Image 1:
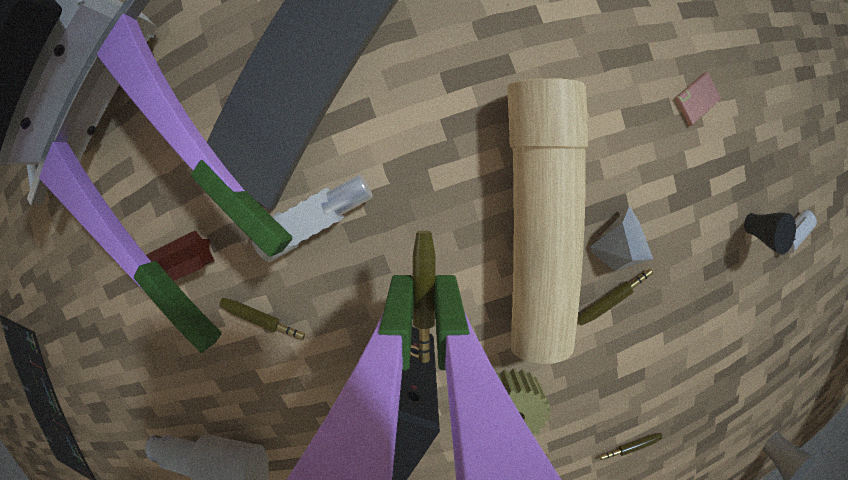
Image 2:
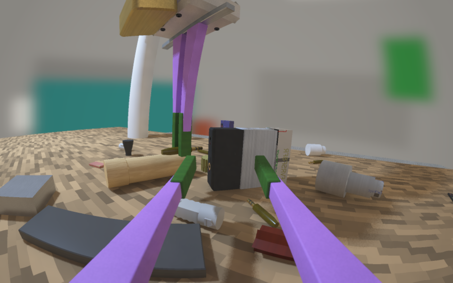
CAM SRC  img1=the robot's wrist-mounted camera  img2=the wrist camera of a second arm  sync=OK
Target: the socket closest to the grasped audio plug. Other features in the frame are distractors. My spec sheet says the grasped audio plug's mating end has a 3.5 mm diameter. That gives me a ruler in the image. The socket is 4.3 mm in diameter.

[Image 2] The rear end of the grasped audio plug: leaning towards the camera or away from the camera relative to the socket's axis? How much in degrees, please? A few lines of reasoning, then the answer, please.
If it were straight, the grasped audio plug would be seen about 79° from end-on
It's seen about 56° from end-on
Its rear end leans 79 - 56 = 23° towards the camera, so its leading end points away from the camera
Answer: Towards, 23°
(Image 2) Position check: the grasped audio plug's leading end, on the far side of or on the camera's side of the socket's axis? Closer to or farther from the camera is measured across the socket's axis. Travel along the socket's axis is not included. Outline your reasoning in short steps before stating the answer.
Image 2: leading end at (202, 148), socket at (210, 138)
Image 1: leading end at (424, 361), socket at (413, 396)
Let g be the gap along the axis, d the offset away from image 2's camera, and s the offset downward in image 2
s ≈ 9.5 mm
In image 2 it looks 8.4 mm out along the axis: 0.97 g + 0.23 d - 0.01 s = 8.4
In image 1 it looks -2.6 mm across the axis (right is positive): 0.9 d - 0.43 s = -2.6
Solving: g = 8.4 mm, d = 1.6 mm
Answer: Far side
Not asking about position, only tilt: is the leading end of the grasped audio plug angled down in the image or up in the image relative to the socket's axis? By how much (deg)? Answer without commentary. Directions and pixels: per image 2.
Up, 4°
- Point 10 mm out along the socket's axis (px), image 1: (426, 373)
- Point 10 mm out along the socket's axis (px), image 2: (200, 138)
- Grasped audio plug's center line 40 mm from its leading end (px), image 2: (165, 151)
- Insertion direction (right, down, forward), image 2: [0.95, 0.00, 0.32]
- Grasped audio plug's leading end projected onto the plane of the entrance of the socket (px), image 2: (210, 147)
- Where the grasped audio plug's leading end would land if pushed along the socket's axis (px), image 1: (414, 379)
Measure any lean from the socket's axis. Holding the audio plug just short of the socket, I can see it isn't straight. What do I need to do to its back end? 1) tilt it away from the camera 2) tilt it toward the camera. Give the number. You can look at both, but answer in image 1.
1
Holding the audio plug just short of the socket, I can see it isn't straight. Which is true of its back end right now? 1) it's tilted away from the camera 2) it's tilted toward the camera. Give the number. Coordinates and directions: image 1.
2
